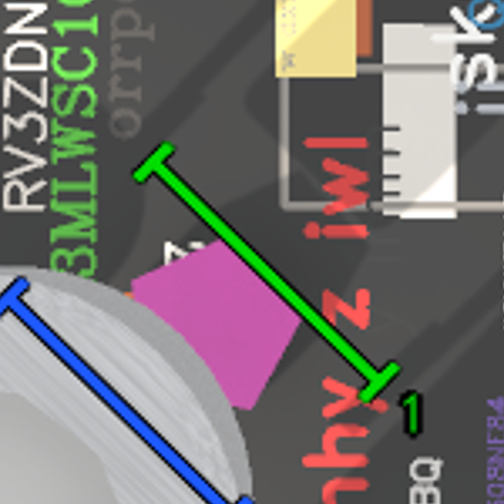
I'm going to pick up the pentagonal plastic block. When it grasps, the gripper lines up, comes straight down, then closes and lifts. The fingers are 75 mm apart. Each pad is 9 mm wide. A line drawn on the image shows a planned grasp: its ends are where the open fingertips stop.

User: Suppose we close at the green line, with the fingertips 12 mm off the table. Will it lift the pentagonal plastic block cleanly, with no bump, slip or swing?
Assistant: Yes
